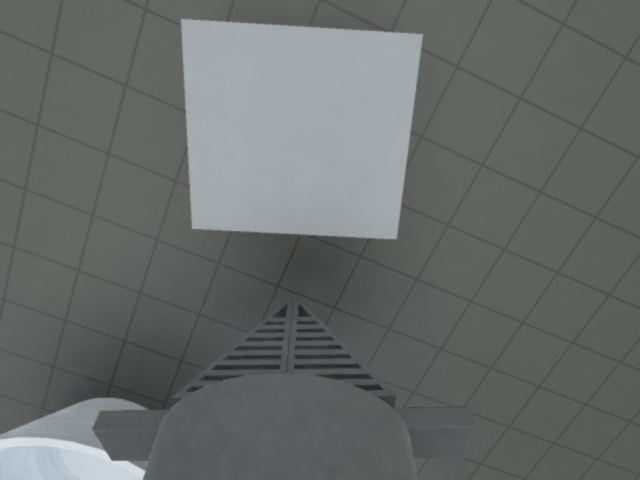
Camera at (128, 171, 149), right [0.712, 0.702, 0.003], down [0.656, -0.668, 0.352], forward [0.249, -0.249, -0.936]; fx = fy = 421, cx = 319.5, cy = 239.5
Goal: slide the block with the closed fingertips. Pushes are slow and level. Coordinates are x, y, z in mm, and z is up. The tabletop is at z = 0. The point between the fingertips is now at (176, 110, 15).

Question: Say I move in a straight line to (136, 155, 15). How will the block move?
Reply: It slides along with almost no turn.

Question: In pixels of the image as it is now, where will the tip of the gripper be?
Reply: (300, 138)

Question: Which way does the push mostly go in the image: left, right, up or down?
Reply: up

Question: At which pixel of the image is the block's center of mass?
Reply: (300, 132)
